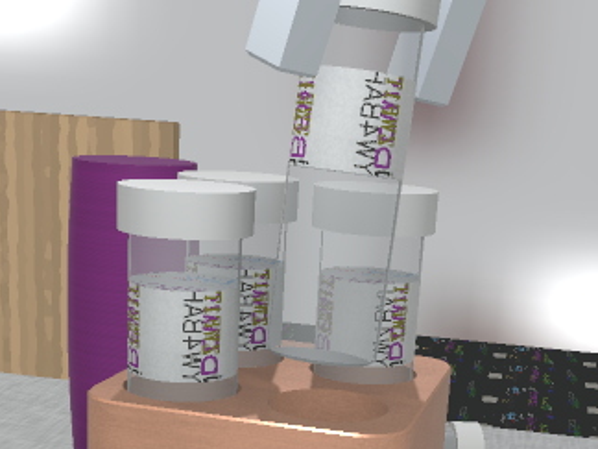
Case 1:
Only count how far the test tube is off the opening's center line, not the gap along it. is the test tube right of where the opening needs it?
no
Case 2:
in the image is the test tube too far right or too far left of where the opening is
too far left
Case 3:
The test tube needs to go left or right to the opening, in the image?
Right
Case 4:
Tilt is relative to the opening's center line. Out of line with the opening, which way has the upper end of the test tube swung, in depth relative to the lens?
Away from the lens
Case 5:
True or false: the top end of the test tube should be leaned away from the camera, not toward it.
False
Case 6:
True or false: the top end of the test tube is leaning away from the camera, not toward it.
True
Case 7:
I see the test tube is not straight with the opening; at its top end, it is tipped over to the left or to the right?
It is tipped to the right.
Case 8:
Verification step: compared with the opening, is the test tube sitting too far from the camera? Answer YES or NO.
YES
